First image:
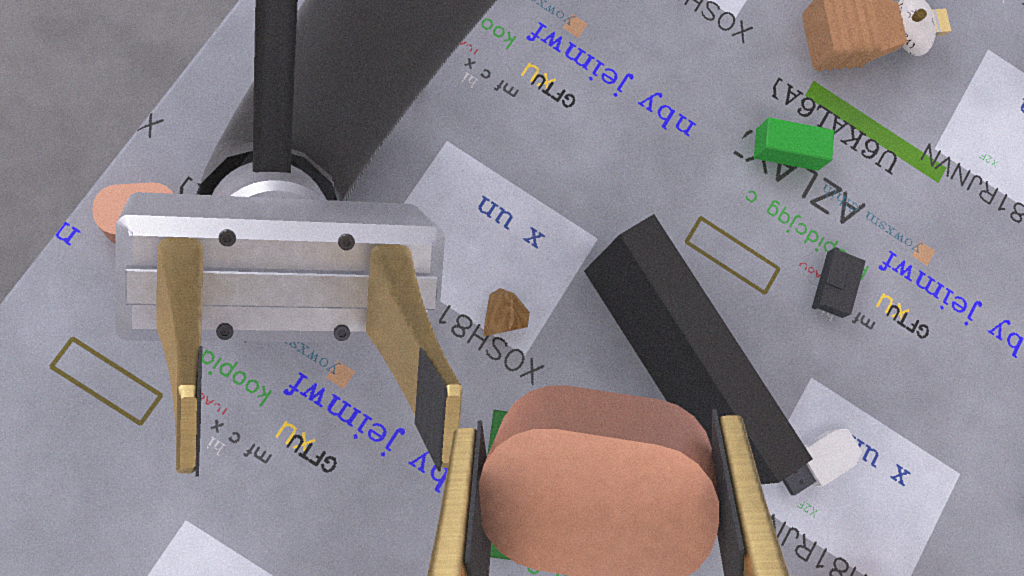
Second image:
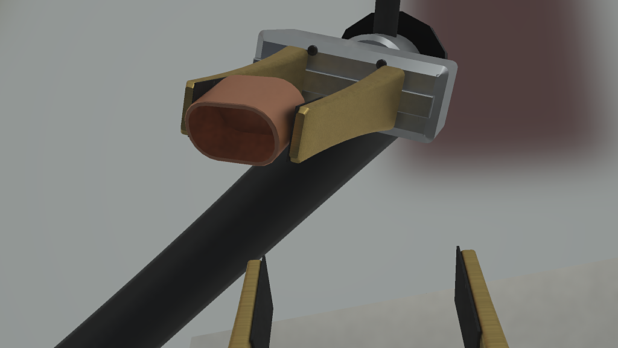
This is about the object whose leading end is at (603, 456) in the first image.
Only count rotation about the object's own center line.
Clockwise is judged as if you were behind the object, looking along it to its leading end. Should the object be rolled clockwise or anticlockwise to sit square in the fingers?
anticlockwise
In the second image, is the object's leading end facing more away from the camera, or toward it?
toward
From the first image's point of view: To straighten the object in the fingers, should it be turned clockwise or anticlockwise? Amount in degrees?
11 deg anticlockwise
